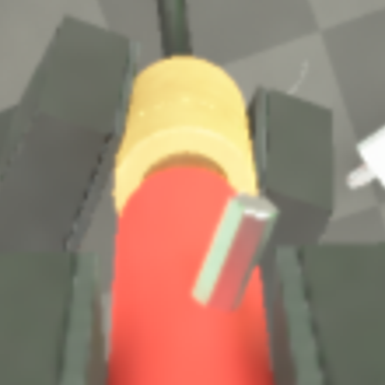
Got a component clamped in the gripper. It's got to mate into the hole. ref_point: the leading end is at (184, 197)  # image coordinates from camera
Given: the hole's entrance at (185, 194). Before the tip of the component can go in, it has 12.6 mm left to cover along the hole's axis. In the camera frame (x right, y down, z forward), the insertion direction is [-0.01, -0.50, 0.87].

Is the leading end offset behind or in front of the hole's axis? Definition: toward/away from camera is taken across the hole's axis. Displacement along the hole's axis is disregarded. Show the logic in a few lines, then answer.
Leading end at (184, 197), hole at (185, 194)
Gap along the axis ≈ 12.6 mm
Pushed straight in, it lands at (182, 149)
Its miss has a component of 45.5 px toward the viewer
Scale that way ≈ 8.38 px/mm
Offset = 45.5 / 8.38 = 5.4 mm
Answer: In front

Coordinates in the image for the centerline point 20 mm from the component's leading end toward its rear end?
(187, 292)

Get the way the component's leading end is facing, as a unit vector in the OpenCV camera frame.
[-0.01, -0.50, 0.87]

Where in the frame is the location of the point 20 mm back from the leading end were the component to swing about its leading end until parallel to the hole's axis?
(187, 292)

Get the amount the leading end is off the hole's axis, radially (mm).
5.4
